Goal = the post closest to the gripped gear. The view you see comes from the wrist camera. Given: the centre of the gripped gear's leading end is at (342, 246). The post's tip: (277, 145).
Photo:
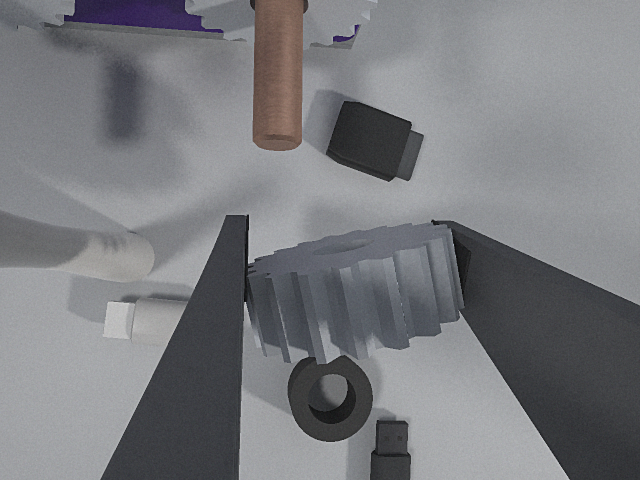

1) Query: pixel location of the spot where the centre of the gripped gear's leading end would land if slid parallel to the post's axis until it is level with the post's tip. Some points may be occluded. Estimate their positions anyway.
(343, 141)

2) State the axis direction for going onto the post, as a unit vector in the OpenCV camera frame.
[0.01, -1.00, 0.08]

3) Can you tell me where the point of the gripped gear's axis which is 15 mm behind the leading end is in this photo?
(354, 302)

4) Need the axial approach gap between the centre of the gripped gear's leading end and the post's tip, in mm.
27 mm

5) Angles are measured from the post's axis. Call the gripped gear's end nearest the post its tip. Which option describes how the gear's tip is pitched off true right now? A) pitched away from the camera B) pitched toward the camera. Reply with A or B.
B

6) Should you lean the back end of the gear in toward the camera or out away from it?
toward

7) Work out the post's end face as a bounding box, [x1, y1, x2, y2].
[256, 139, 297, 150]

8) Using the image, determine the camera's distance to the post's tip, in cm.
13.1 cm

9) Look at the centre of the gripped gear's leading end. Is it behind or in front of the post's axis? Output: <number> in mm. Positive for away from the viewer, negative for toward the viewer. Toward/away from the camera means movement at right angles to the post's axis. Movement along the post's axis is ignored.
-5

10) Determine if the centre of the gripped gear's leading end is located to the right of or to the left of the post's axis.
Right

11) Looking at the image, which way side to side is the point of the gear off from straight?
Left

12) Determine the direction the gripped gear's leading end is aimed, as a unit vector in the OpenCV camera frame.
[-0.21, -0.97, -0.13]

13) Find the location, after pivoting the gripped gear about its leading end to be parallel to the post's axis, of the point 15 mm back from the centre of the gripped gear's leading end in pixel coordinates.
(342, 305)
